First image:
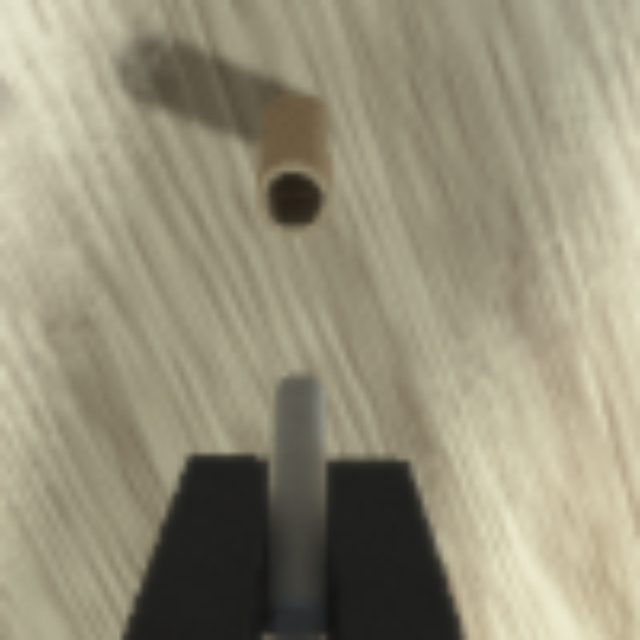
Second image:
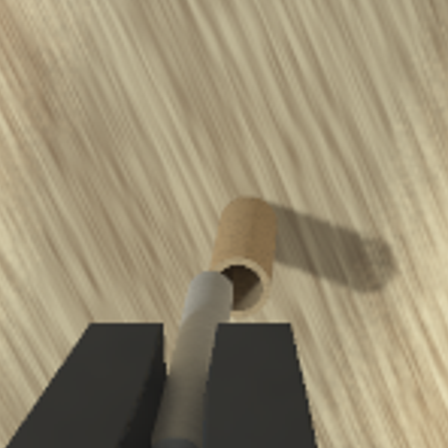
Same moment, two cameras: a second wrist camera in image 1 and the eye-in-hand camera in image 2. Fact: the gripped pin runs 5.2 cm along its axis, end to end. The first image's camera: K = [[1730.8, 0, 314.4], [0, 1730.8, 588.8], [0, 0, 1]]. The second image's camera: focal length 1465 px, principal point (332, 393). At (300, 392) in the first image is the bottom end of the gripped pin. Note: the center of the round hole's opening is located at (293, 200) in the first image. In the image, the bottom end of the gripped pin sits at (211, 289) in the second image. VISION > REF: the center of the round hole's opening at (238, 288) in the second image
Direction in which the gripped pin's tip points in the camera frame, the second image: [0.00, -0.43, 0.90]
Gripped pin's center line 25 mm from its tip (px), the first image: (298, 491)
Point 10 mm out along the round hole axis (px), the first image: (292, 227)
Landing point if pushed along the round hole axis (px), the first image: (302, 287)
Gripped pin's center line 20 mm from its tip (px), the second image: (199, 347)
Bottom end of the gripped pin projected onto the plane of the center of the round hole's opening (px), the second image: (227, 213)
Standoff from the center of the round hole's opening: 33.5 mm
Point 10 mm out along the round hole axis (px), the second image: (234, 311)
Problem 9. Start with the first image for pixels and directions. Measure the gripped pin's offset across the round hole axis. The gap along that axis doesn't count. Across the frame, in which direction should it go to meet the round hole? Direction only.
left
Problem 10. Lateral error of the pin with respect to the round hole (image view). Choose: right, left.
Right
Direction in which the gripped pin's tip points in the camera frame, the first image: [0.00, -0.54, 0.84]
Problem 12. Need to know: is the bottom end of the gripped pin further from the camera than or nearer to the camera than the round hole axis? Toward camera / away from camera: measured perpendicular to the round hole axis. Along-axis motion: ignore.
Further
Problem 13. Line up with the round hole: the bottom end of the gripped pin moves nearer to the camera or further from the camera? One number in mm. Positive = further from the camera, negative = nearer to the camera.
-12.7
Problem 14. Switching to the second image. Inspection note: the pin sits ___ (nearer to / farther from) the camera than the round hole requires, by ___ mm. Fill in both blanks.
Nearer to, 12.2 mm
